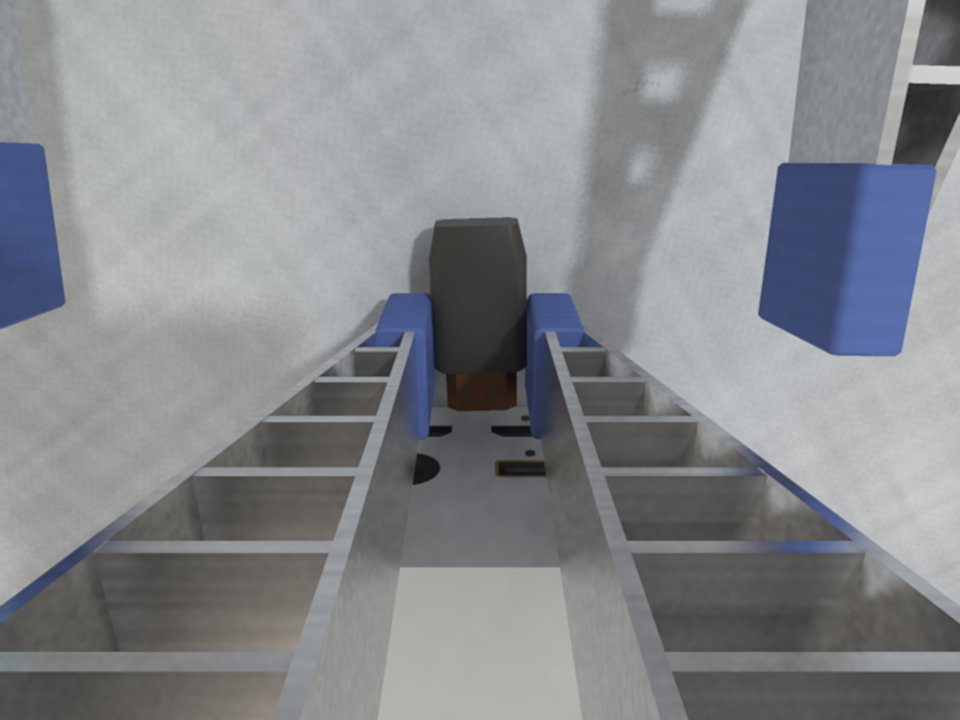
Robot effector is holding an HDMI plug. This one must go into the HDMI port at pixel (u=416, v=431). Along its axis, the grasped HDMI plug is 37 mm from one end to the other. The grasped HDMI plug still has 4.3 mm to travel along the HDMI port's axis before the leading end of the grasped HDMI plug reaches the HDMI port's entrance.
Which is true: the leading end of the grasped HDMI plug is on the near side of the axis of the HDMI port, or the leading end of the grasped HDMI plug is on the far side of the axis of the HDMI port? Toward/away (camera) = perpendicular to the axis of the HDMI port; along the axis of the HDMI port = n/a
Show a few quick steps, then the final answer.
Leading end at (482, 406), HDMI port at (416, 431)
Gap along the axis ≈ 4.3 mm
Pushed straight in, it lands at (482, 425)
Its miss has a component of 4.2 px to the far side
Scale that way ≈ 2.31 px/mm
Offset = 4.2 / 2.31 = 1.8 mm
Answer: far side
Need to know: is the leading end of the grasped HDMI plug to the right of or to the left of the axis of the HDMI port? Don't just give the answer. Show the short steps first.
Leading end at (482, 406), HDMI port at (416, 431)
Gap along the axis ≈ 4.3 mm
Pushed straight in, it lands at (482, 425)
Its miss has a component of 66.3 px right
Scale that way ≈ 4.94 px/mm
Offset = 66.3 / 4.94 = 13.4 mm
Answer: right
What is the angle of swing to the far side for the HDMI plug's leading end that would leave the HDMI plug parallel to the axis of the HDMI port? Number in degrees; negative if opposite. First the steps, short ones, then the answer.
If it were straight, the HDMI plug would be seen about 64° from end-on
It's seen about 64° from end-on
Its rear end leans 64 - 64 = 0°
Answer: 0
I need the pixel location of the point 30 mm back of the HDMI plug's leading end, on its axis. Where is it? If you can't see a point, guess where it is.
(477, 261)
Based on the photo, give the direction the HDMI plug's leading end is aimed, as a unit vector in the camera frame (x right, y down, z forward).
[0.03, 0.92, 0.38]
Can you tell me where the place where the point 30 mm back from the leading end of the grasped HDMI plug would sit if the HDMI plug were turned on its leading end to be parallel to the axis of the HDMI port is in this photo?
(482, 261)
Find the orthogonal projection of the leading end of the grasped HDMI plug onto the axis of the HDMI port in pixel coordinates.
(415, 411)
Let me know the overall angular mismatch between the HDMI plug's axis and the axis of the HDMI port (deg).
2°
